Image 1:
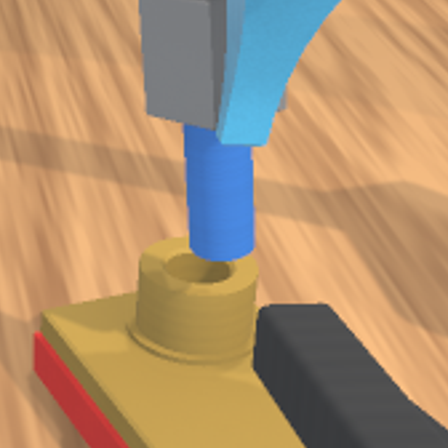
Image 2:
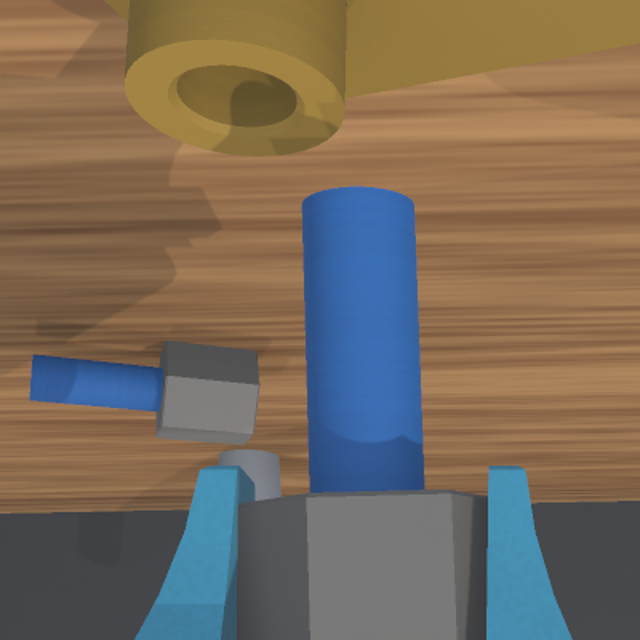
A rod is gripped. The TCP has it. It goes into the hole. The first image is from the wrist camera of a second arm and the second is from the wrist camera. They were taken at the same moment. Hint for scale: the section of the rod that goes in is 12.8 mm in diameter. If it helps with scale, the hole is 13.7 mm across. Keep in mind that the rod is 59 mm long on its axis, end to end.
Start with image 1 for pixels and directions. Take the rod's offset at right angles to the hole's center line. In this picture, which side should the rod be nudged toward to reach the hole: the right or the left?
It should be nudged toward the left.
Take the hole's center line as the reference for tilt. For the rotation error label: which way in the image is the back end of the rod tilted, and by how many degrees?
Left, 6°
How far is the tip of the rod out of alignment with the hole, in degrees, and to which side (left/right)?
6 degrees, right
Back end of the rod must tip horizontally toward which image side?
Right
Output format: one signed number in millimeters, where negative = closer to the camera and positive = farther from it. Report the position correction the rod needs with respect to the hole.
14
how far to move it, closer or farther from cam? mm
farther, 14 mm
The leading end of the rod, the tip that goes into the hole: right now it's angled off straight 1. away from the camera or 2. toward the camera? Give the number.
1
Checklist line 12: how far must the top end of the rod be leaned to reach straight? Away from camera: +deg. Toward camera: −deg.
3°
